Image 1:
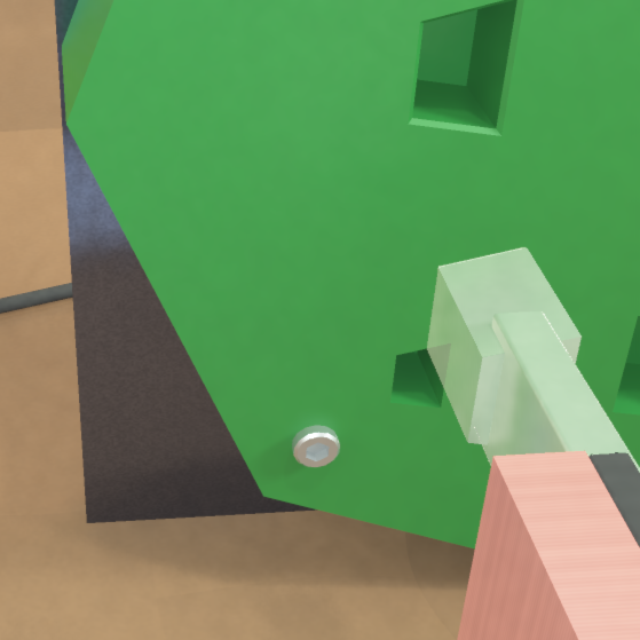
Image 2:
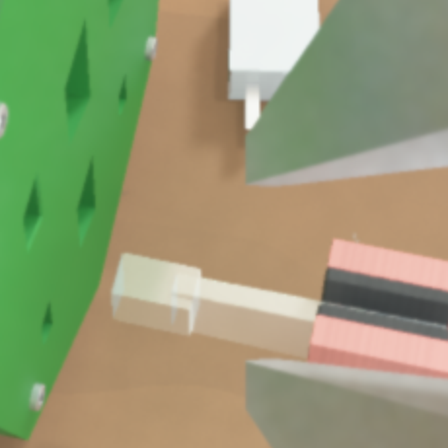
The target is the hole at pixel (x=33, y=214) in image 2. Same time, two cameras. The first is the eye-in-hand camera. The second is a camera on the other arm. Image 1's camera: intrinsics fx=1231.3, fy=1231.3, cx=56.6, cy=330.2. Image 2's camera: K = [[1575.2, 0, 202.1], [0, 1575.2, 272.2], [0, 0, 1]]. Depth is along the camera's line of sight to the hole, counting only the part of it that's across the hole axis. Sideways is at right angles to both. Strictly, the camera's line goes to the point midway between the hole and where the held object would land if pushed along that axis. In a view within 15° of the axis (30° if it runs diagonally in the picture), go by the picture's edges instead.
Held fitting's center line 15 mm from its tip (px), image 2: [219, 310]
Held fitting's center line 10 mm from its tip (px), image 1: [514, 385]
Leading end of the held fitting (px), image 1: [472, 303]
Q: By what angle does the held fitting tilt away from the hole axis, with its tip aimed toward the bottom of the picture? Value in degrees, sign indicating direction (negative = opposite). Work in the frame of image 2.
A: 0
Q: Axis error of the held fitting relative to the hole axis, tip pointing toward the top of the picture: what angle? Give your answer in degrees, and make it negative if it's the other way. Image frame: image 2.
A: 0
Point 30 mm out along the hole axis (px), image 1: [617, 289]
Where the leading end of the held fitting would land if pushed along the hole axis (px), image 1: [429, 221]
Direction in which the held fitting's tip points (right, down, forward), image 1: [-0.01, -0.58, 0.82]
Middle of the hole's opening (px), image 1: [463, 71]
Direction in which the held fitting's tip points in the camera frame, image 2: [-0.97, -0.20, 0.12]
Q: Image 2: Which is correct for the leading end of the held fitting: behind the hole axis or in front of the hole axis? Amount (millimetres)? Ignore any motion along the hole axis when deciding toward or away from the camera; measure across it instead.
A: Behind, 10.7 mm
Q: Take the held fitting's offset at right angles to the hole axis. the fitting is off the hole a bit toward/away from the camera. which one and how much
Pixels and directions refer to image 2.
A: away, 10.7 mm
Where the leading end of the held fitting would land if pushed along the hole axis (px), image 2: [37, 272]
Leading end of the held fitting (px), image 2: [117, 288]
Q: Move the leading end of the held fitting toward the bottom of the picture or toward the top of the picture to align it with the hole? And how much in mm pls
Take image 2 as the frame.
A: Up, 7.9 mm
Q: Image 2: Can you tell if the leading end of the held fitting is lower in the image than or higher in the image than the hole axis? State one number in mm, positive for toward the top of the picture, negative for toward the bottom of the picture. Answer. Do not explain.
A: -7.9
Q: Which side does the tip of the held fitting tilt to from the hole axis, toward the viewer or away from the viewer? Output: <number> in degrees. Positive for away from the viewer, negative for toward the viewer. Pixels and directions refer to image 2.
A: 1
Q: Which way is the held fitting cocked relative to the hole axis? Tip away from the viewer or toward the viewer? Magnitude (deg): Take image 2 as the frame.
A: Away, 1°
